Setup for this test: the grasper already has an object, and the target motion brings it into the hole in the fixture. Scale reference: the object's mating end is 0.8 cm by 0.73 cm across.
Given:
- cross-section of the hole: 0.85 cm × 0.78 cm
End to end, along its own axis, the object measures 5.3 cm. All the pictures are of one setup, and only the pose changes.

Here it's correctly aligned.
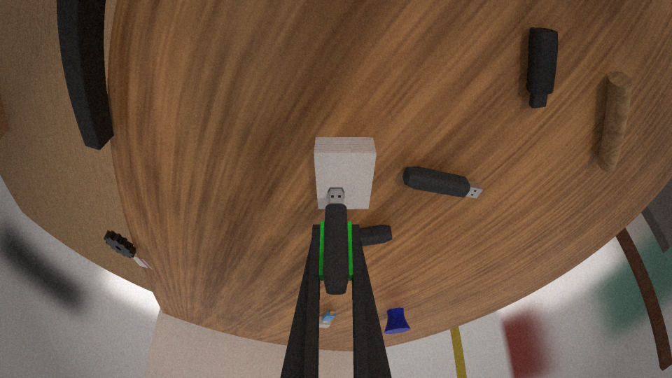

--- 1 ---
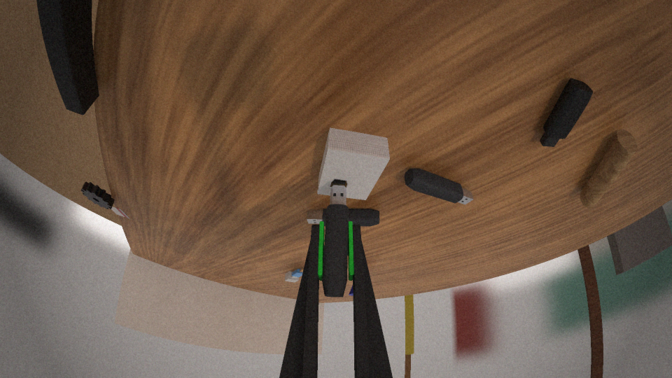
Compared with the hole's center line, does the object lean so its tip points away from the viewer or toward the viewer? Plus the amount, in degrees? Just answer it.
0°
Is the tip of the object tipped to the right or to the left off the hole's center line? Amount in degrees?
0°
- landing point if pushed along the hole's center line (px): (338, 182)

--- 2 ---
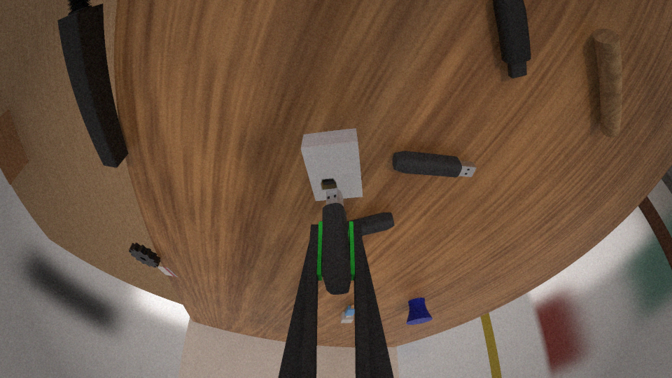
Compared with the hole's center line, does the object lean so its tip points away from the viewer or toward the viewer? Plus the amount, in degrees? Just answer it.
0°
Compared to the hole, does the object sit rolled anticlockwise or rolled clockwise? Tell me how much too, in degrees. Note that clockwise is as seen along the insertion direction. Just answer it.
10° anticlockwise
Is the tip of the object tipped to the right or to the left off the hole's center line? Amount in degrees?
2° left
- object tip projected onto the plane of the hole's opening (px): (333, 180)

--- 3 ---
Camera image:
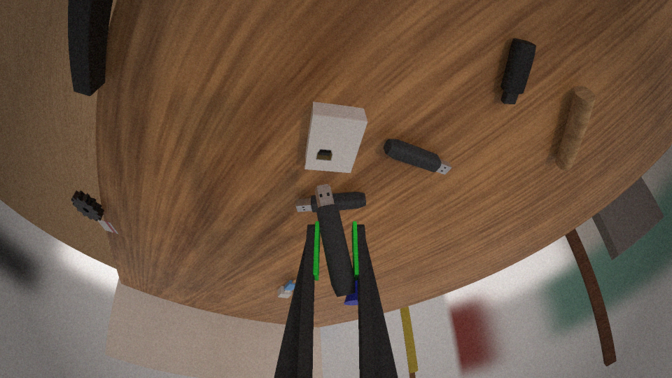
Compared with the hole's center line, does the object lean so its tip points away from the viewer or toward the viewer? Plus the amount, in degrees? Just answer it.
12° toward
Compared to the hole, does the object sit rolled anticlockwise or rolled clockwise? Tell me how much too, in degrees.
11° anticlockwise
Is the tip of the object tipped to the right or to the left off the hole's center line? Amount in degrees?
9° left
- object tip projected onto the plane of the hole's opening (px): (321, 154)
